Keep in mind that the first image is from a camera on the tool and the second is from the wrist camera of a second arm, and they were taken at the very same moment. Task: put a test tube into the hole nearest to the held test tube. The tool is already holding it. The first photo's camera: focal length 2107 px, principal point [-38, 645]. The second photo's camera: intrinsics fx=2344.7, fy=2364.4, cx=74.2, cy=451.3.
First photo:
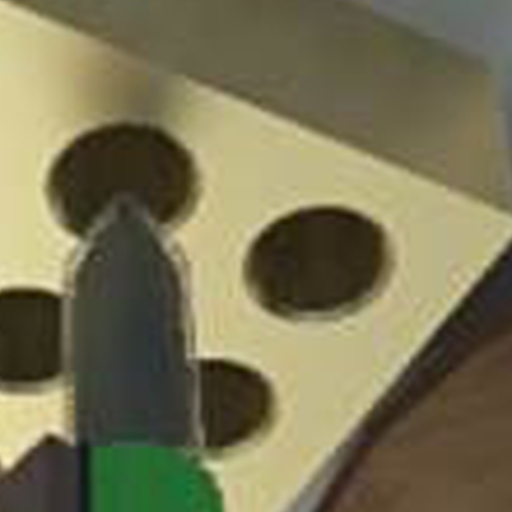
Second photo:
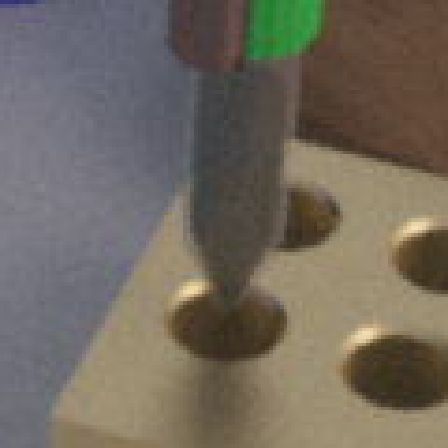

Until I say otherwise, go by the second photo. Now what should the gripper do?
It's lined up and straight, so push it straight in.

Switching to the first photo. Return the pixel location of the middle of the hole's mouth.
[123, 187]

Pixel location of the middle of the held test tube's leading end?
[124, 205]

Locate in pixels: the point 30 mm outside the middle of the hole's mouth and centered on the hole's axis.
[131, 441]

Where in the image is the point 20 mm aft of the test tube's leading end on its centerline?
[129, 371]

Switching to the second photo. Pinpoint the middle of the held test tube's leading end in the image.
[227, 302]

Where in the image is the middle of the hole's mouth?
[225, 319]

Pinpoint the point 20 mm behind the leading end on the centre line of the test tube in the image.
[239, 144]

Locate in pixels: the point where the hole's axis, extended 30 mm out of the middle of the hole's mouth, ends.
[244, 79]

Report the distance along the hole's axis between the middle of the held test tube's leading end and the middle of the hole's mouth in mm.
2.3 mm

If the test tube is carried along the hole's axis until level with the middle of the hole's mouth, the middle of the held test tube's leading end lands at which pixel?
[225, 319]

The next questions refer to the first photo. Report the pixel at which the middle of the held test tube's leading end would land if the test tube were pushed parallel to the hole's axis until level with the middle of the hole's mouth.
[123, 187]
